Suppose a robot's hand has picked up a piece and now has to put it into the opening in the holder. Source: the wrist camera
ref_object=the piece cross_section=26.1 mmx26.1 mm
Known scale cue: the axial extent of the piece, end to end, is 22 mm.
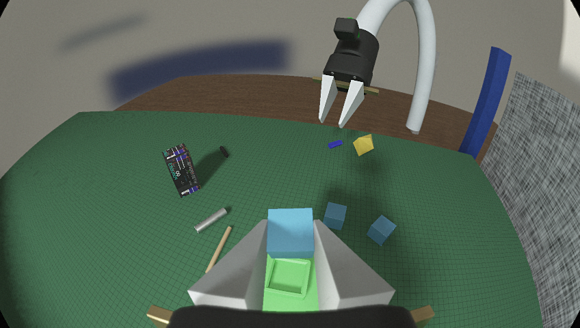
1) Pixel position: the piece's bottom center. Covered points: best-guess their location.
(291, 239)

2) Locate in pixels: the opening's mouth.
(287, 275)

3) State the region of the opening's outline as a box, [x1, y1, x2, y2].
[267, 258, 305, 292]

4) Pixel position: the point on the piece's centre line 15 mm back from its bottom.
(290, 232)

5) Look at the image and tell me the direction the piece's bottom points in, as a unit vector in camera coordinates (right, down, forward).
[0.05, 0.61, 0.79]

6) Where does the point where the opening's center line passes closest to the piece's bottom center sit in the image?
(288, 228)

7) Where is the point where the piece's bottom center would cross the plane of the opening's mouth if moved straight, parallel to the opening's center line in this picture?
(289, 282)

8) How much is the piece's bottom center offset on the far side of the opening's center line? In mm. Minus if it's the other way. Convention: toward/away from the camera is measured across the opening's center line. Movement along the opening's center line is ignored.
-8.8

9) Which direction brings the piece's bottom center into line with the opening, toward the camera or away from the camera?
Away

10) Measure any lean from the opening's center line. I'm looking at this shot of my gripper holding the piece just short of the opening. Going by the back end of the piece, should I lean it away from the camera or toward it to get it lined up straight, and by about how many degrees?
Away from the camera, 15°

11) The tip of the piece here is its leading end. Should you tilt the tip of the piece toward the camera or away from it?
toward

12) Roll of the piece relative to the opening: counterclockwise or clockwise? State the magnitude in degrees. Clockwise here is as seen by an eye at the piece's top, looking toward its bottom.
11 deg counterclockwise

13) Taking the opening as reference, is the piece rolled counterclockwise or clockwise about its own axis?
Counterclockwise
